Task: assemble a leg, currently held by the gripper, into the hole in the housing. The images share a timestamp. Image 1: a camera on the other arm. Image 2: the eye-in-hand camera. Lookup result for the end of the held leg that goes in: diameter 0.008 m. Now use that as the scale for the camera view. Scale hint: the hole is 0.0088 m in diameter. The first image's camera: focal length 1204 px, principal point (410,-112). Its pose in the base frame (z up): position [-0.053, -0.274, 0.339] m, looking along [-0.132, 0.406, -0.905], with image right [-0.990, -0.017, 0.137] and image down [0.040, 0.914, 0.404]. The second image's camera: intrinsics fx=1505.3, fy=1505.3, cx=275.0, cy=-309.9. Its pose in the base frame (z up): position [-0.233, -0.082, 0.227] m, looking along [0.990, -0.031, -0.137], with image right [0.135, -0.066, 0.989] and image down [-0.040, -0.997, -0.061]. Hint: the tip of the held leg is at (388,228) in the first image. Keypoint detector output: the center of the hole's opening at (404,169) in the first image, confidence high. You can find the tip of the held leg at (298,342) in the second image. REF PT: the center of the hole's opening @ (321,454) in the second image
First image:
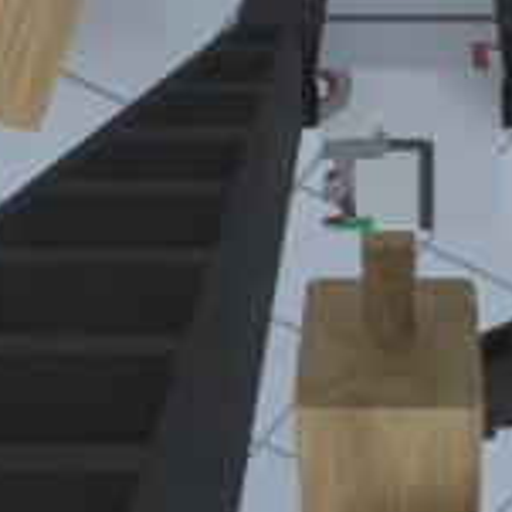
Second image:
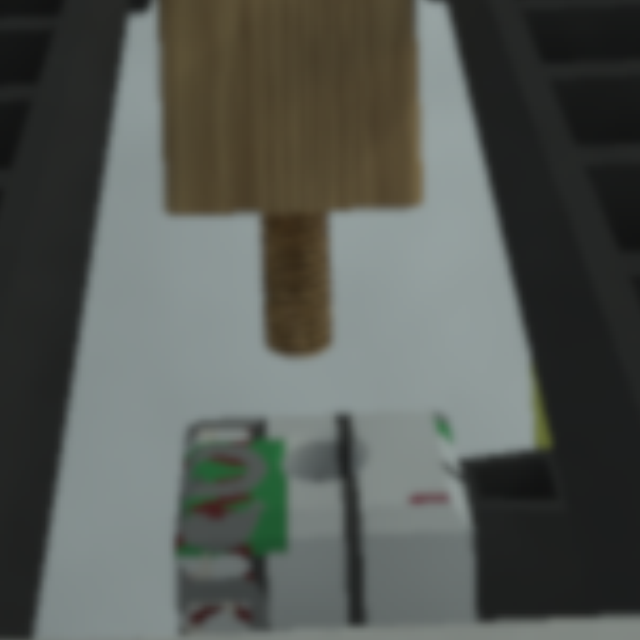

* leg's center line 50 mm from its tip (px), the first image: (391,486)
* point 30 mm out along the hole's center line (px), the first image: (405,339)
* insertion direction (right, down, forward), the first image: [0.00, -0.92, -0.38]
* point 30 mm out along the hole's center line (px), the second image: (310,186)
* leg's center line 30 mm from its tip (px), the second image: (289,76)
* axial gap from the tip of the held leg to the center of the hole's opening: 11.5 mm
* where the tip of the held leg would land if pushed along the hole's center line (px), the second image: (302,443)
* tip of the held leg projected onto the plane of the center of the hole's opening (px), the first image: (387,160)
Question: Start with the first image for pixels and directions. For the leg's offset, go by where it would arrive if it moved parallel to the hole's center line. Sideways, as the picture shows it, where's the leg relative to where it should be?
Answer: Too far left
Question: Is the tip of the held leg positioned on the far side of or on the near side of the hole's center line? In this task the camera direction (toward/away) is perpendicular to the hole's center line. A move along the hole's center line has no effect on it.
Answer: far side
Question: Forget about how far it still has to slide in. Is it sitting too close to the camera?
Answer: No
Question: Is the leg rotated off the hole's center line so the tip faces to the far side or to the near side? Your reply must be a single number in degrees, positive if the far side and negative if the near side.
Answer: 0
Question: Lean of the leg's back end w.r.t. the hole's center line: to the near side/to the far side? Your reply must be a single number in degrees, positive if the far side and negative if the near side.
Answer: 0
